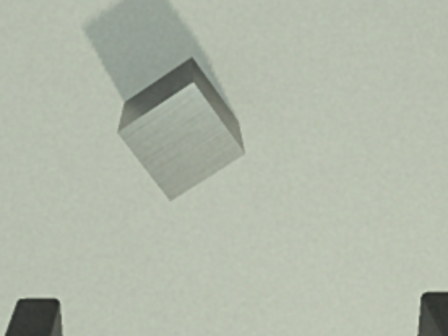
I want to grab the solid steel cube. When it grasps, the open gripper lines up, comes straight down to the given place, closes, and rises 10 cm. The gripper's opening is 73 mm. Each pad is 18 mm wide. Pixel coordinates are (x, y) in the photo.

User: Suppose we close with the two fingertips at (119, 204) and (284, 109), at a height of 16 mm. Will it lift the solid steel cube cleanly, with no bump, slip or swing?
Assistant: Yes.
